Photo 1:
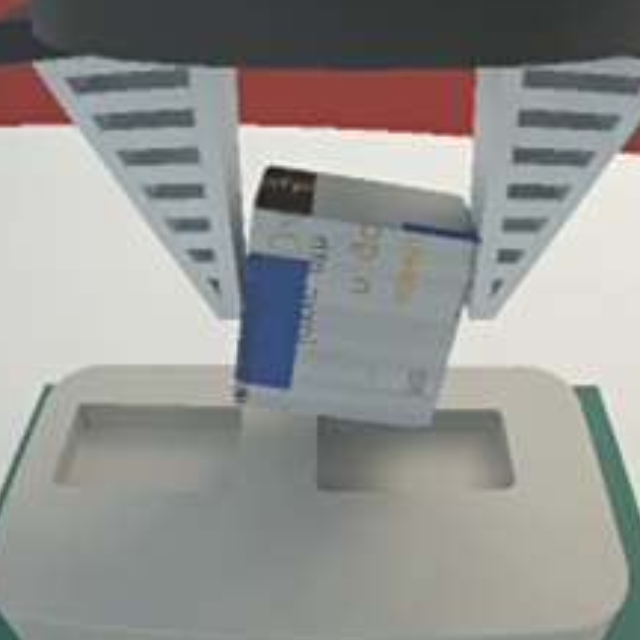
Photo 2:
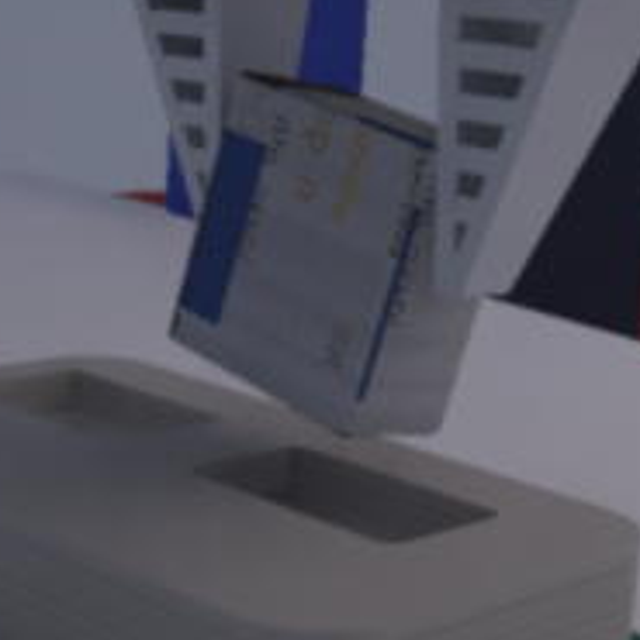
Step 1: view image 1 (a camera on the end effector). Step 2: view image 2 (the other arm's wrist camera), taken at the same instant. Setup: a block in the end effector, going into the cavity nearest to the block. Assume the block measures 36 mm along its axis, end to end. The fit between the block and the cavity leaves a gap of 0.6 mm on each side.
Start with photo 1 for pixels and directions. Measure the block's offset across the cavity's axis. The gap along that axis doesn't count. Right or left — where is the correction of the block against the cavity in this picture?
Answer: Right

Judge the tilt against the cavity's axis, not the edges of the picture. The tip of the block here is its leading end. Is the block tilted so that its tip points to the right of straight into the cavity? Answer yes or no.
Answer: no

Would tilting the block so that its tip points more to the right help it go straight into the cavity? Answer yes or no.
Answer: yes

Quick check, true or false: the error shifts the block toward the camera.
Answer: False

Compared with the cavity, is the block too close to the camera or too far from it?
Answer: Too far

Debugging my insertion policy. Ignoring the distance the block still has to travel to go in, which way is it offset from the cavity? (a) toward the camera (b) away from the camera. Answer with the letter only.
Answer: b

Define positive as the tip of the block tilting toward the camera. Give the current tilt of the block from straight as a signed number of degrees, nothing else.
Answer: 8

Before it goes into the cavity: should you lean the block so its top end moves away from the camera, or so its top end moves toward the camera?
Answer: toward

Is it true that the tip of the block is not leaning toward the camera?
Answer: No
